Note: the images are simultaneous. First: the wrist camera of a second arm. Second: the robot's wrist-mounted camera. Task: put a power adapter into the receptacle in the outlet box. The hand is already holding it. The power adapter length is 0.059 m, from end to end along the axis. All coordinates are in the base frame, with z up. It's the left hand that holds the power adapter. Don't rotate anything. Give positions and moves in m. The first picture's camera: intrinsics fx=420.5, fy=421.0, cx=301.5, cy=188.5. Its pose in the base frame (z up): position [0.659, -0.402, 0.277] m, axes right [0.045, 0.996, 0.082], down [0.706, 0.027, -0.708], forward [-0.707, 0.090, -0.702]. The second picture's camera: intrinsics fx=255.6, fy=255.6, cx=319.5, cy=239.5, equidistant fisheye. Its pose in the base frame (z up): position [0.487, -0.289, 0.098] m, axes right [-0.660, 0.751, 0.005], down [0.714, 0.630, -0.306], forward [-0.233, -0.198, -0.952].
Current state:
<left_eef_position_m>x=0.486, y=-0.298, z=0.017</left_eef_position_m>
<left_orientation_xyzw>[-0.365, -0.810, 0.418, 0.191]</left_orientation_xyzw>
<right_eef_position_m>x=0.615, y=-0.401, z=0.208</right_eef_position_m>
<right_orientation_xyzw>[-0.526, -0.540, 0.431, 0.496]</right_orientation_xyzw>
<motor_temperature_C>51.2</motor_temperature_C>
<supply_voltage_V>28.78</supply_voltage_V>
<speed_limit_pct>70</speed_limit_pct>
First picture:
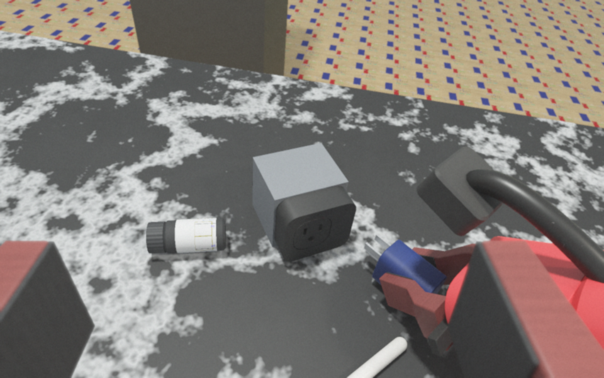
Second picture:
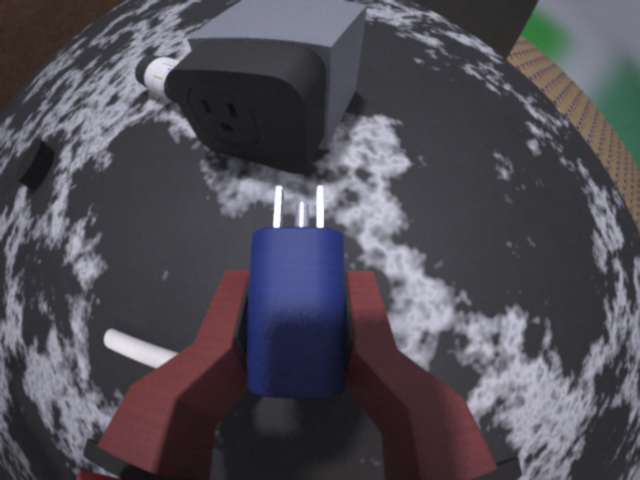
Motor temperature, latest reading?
51.2 C
